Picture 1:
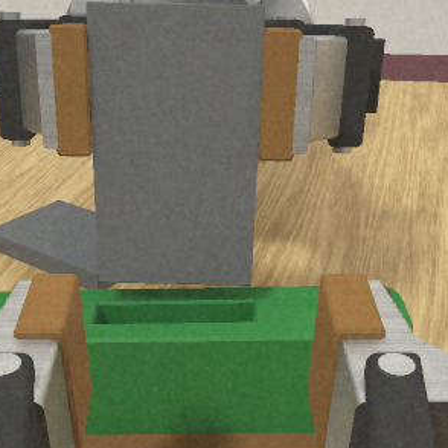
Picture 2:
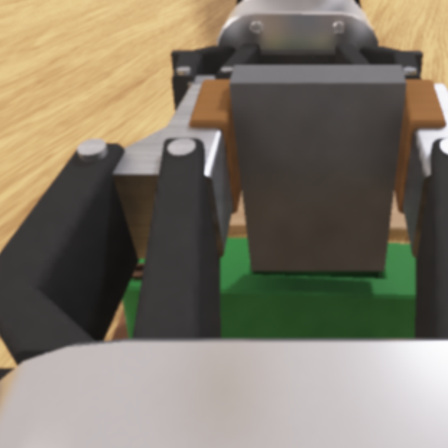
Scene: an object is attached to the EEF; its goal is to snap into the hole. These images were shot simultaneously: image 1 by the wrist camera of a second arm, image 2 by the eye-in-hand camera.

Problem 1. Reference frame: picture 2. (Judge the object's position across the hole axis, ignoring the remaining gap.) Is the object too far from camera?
No
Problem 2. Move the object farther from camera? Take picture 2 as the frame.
Yes
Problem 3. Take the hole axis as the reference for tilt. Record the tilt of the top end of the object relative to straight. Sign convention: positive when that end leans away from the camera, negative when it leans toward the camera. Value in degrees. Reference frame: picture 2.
-10°
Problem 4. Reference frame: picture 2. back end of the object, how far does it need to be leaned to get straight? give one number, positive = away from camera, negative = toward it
+10°
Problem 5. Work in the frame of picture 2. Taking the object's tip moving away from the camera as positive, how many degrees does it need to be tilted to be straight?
-10°
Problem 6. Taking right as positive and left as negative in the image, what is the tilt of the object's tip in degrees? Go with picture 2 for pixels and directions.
2°
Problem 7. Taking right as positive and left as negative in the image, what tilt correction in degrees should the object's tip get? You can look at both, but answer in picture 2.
-2°
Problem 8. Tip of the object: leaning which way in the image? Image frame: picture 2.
Right
